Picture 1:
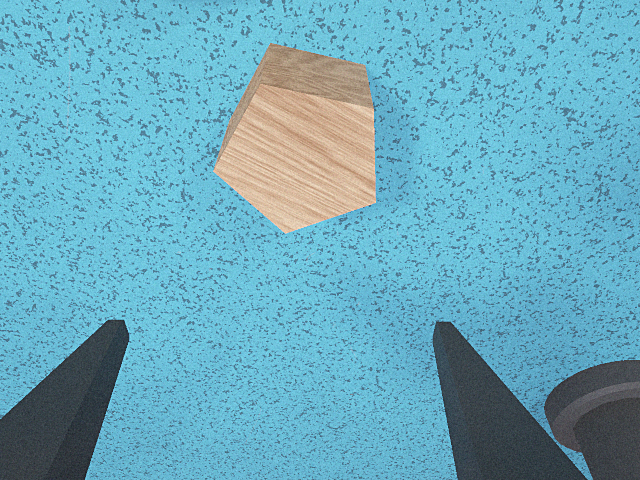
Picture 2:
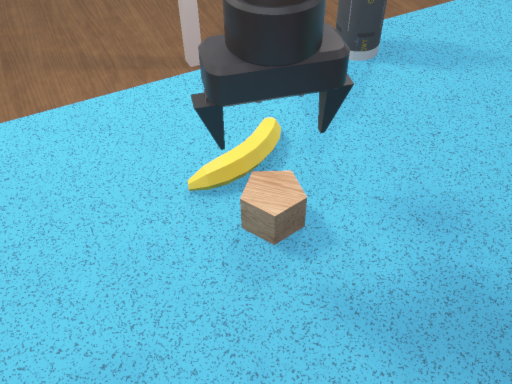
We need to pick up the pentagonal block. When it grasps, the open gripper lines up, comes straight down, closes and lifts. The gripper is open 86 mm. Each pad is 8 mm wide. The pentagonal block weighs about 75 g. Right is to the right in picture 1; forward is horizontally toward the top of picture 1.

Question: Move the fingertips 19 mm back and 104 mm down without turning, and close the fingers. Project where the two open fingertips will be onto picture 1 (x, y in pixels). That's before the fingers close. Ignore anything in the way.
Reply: (204, 185) and (389, 186)

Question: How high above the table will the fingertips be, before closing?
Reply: 14 mm

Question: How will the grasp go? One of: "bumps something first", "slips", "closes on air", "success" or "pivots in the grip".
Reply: slips
